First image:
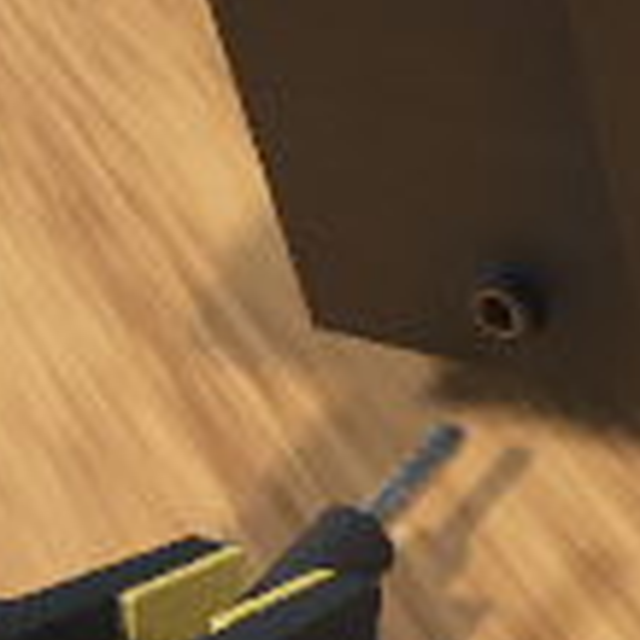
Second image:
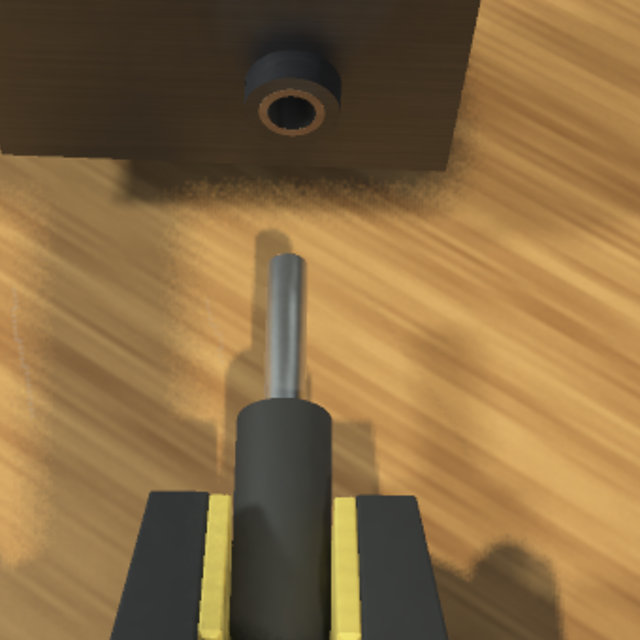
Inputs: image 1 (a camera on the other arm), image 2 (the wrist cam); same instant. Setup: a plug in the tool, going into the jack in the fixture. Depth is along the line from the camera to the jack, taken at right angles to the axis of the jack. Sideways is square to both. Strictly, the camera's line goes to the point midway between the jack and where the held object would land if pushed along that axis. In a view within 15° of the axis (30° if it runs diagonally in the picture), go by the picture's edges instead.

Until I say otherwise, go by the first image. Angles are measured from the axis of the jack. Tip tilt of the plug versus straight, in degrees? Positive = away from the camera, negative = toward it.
+2°
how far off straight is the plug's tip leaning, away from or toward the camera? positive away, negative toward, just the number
+2°
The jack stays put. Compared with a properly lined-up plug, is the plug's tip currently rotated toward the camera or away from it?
The tip is rotated 2° away from the camera.
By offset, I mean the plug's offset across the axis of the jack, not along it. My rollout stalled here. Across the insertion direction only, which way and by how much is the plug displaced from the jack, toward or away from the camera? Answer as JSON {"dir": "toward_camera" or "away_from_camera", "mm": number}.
{"dir": "away_from_camera", "mm": 5.6}
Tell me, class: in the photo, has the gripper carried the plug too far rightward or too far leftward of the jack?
It has carried it too far rightward.
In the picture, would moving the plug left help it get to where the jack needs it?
Yes
